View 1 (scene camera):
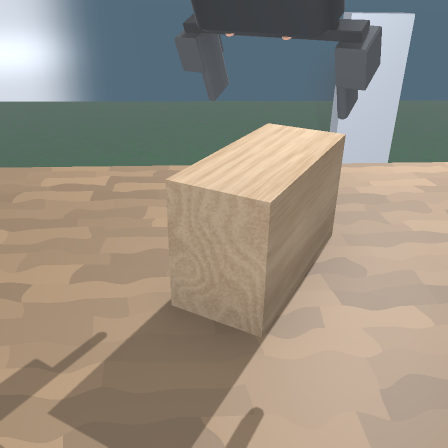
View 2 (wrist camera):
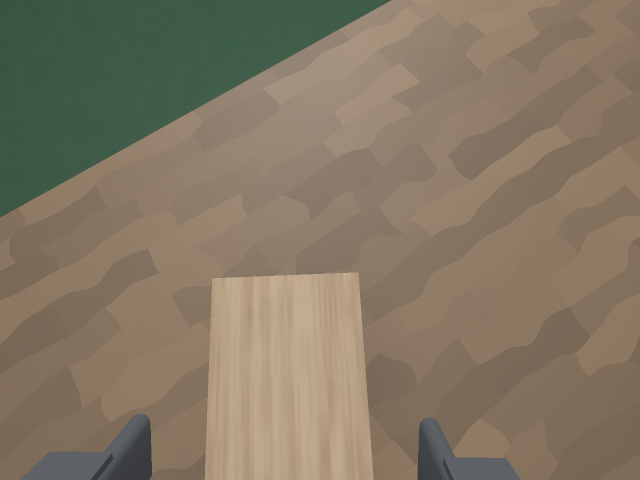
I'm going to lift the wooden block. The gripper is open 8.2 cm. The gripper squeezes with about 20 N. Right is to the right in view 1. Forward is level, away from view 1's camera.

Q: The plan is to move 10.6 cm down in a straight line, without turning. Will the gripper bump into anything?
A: Yes
